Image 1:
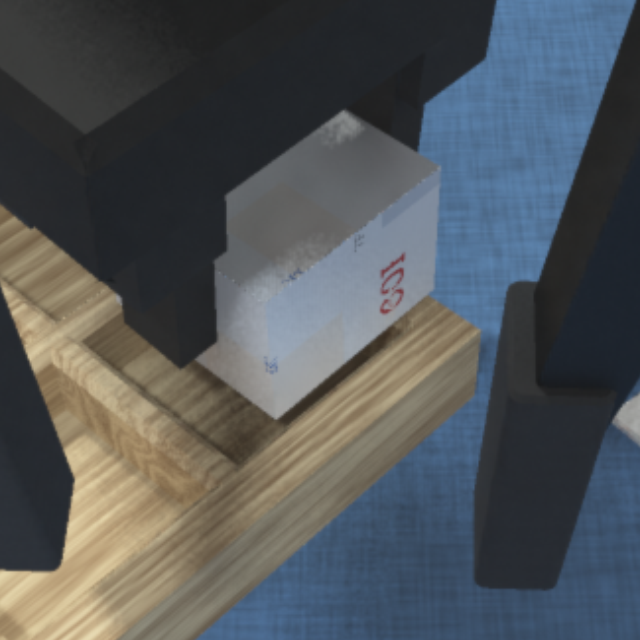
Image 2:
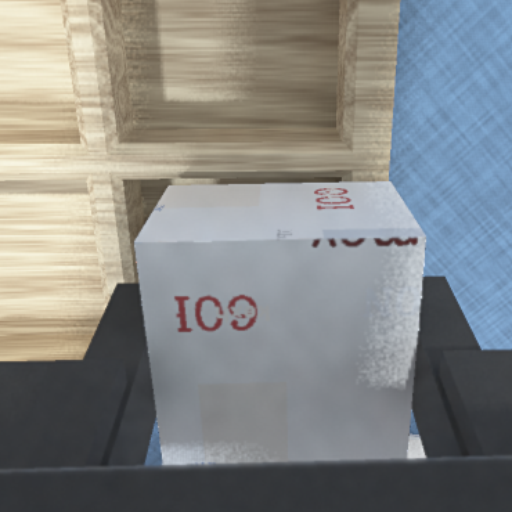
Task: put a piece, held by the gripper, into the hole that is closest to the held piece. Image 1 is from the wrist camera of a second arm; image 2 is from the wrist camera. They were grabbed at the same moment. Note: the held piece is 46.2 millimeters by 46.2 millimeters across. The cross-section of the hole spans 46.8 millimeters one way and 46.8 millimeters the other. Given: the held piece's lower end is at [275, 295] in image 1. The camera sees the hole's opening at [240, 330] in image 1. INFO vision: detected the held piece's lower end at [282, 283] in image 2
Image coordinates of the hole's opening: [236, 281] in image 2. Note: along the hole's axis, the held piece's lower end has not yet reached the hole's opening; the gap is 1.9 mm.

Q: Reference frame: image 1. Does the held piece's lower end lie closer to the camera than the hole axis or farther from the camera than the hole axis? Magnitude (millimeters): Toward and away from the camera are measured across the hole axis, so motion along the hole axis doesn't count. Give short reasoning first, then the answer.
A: Image 1: leading end at [275, 295], hole at [240, 330]
Image 2: leading end at [282, 283], hole at [236, 281]
Let g be the gap along the axis, d the offset away from image 1's camera, and s the offset to the right in image 1
s ≈ 7.8 mm
In image 1 it looks 6.2 mm out along the axis: 0.68 g + 0.74 d - 0.02 s = 6.2
In image 2 it looks -1.0 mm out along the axis: 0.43 g - 0.78 d + 0.45 s = -1.0
Solving: g = 1.9 mm, d = 6.8 mm
Final answer: 6.8 mm farther

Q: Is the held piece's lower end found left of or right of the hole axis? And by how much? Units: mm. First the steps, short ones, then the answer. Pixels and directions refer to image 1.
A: Leading end at [275, 295], hole at [240, 330]
Gap along the axis ≈ 1.9 mm
Pushed straight in, it lands at [275, 302]
Its miss has a component of 38.1 px right
Scale that way ≈ 4.86 px/mm
Offset = 38.1 / 4.86 = 7.8 mm
Final answer: 7.8 mm right

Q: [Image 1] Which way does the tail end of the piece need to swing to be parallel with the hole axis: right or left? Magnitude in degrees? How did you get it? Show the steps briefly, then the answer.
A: Leading end at [275, 295]
30 mm back along its center line: [265, 182]
If it were straight, that would be at [265, 182]
The difference has a component of 0.0 px right
At about 5.35 px/mm, that's 0.0 / 5.35 = 0.0 mm
Its tail end leans asin(0.0 / 30) = 0° that way
Final answer: 0°

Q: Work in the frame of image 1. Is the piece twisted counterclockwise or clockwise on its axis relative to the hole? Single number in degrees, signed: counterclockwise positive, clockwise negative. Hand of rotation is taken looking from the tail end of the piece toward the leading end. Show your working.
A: Across its leading end, its midline runs from [194, 358] to [351, 236]
Matched to the hole, that would run from [193, 358] to [352, 236]
So it's rolled about 1° counterclockwise
Final answer: 1
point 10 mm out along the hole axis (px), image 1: [236, 295]
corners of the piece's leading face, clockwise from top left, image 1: [117, 301], [274, 186], [433, 289], [276, 420]
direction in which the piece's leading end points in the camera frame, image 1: [0.02, 0.53, 0.85]
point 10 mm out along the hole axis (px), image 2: [233, 301]
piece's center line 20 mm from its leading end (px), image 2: [282, 328]
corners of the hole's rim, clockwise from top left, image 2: [120, 181], [342, 179], [336, 366], [143, 369]
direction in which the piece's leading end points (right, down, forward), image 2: [-0.02, -0.40, 0.92]
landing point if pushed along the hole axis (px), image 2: [281, 279]

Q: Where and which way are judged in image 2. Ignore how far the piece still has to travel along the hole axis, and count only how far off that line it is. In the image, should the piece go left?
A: Yes

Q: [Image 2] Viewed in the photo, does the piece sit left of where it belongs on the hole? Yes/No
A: No
